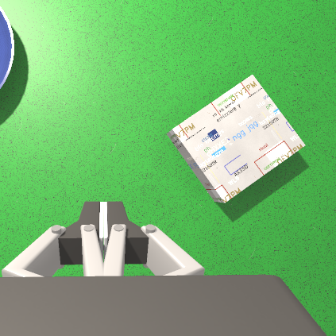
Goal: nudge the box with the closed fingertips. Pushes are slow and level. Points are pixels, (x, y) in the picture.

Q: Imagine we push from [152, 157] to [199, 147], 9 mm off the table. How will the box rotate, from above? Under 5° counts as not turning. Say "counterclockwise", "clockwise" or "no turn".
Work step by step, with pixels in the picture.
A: In the picture, it goes mostly right.
The center of mass is at [233, 139].
The push's line passes through the center of mass.
Pushing right, through the center of mass, slides it with almost no turn.
Answer: no turn
